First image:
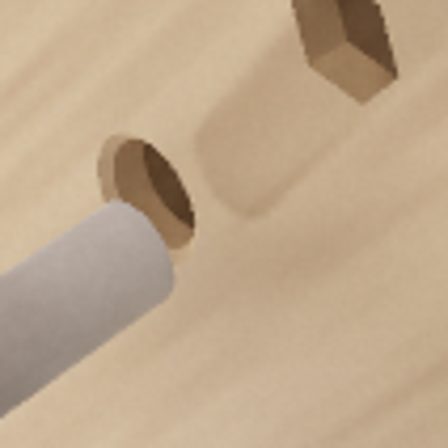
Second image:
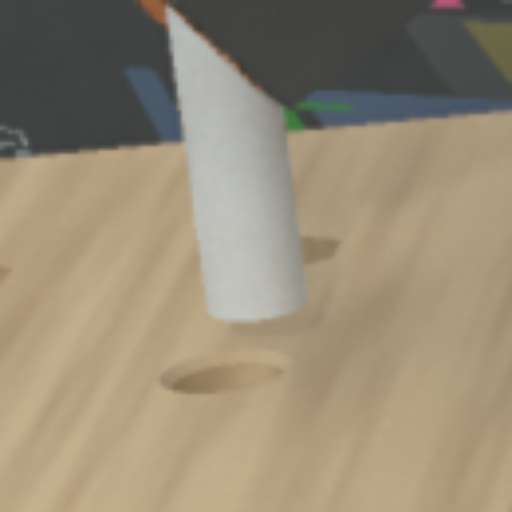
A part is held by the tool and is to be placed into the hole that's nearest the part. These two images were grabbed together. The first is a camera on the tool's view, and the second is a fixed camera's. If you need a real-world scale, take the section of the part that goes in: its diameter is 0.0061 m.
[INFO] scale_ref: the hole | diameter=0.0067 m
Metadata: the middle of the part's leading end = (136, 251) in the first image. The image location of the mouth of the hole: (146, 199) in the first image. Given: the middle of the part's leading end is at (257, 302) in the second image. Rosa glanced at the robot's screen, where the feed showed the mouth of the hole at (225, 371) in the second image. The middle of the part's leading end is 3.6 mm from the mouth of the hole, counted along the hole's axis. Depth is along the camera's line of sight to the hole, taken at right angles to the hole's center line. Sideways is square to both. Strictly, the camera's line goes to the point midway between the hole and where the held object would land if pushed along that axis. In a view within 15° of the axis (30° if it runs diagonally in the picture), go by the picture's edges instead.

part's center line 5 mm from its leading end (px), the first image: (72, 296)
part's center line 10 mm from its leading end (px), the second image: (236, 145)
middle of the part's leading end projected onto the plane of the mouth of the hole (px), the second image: (266, 359)
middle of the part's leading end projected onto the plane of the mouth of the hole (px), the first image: (180, 222)
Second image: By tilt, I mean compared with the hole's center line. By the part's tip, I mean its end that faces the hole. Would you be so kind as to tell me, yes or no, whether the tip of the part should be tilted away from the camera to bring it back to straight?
No
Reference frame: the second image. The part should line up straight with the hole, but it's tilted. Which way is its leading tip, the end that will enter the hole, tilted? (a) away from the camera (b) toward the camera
a
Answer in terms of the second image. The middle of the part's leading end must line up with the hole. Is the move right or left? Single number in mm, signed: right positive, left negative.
-2.5
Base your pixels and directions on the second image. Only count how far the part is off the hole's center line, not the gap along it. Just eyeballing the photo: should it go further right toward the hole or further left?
It should go further left.
